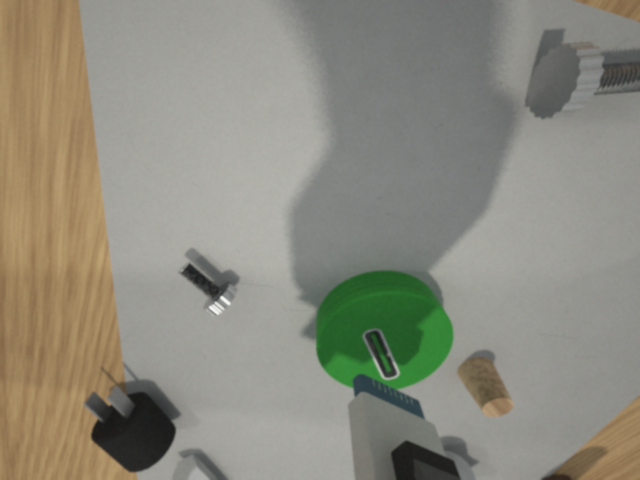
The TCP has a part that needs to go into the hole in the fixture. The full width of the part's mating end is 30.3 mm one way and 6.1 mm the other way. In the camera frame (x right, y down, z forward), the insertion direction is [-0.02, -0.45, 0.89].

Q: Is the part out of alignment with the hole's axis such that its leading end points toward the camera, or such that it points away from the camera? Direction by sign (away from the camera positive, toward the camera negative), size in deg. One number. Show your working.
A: If it were straight, the part would be seen about 56° from end-on
It's seen about 53° from end-on
Its tail end leans 56 - 53 = 3° toward the camera, so its leading end points away from the camera
So: 3
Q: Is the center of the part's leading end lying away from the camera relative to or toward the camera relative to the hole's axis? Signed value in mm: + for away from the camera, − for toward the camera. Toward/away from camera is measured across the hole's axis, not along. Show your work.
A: Leading end at [386, 391], hole at [381, 355]
Gap along the axis ≈ 15.2 mm
Pushed straight in, it lands at [378, 359]
Its miss has a component of 3.0 px away from the camera
Scale that way ≈ 1.61 px/mm
Offset = 3.0 / 1.61 = 1.9 mm
So: 1.9
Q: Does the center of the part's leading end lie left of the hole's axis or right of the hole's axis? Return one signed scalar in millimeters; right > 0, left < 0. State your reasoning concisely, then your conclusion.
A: Leading end at [386, 391], hole at [381, 355]
Gap along the axis ≈ 15.2 mm
Pushed straight in, it lands at [378, 359]
Its miss has a component of 4.0 px left
Scale that way ≈ 2.32 px/mm
Offset = 4.0 / 2.32 = 1.7 mm
So: -1.7
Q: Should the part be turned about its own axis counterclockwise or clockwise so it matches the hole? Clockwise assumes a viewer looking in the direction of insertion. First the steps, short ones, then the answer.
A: Across its leading end, its midline runs from [381, 396] to [391, 386]
Matched to the hole, that would run from [379, 393] to [394, 389]
So it's rolled about 34° counterclockwise
So: Clockwise
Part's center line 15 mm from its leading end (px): [396, 431]
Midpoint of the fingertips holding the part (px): [404, 469]
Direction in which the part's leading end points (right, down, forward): [0.00, -0.41, 0.91]
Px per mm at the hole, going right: 2.3
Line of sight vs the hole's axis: 50°
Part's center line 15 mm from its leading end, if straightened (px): [396, 432]
